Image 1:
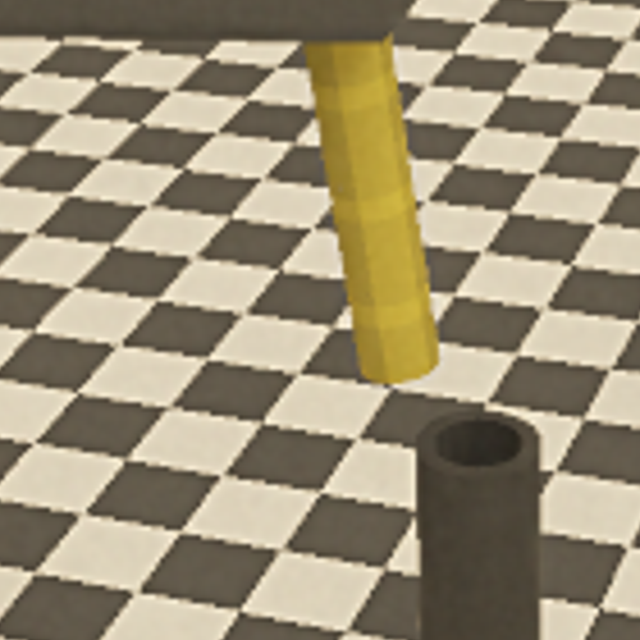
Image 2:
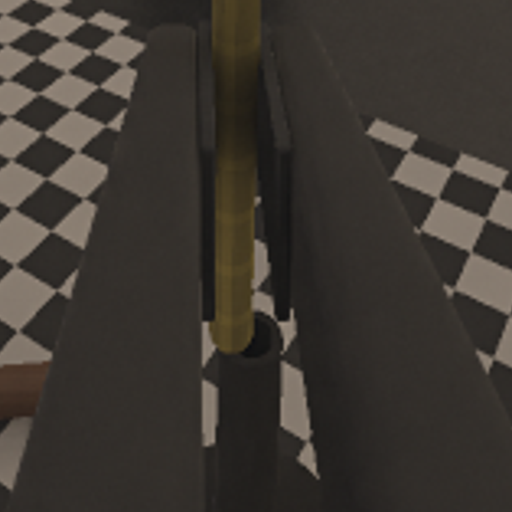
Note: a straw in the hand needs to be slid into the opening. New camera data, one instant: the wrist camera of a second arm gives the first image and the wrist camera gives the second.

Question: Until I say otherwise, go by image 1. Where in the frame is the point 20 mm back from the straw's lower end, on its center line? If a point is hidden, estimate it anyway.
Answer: (359, 115)
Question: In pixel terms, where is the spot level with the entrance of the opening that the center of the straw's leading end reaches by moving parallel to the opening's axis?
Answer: (401, 431)
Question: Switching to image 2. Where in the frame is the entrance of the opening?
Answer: (250, 336)
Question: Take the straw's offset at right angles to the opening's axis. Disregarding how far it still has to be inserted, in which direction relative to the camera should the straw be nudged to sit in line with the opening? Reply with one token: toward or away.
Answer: away
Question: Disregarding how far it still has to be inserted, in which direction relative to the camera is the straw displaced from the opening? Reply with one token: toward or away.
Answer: toward
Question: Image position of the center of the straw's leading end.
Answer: (230, 332)
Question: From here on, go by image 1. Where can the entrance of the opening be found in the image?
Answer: (478, 443)
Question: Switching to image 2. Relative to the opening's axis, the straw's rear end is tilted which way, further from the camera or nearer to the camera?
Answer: Nearer
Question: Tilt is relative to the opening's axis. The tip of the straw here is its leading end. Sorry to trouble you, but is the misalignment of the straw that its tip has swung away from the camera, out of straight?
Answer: Yes
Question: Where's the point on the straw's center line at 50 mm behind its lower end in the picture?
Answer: (235, 23)
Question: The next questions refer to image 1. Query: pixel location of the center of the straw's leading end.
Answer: (400, 362)
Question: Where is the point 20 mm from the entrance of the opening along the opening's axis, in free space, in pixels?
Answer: (476, 198)
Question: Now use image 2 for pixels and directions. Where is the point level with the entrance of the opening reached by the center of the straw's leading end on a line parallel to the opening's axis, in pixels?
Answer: (229, 368)
